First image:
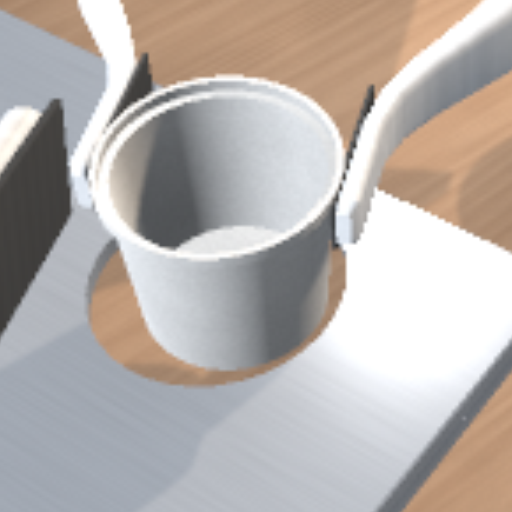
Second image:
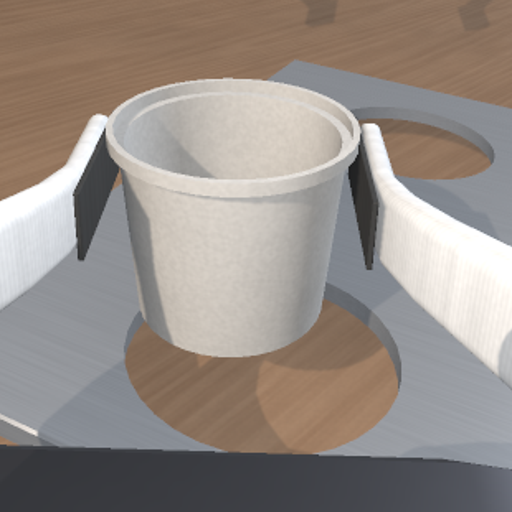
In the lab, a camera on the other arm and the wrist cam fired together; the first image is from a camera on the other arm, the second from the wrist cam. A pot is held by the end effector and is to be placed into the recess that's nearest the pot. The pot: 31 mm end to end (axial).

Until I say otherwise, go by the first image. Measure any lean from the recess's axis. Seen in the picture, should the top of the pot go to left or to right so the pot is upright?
left
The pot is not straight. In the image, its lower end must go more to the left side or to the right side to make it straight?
right
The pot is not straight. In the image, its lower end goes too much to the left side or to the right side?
left
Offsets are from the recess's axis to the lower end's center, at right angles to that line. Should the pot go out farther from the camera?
Yes
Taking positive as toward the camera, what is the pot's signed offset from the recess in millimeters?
+8 mm
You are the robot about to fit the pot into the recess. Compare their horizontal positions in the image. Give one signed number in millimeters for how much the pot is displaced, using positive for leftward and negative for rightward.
-2 mm
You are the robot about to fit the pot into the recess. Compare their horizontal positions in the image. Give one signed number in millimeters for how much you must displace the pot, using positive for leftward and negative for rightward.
+2 mm
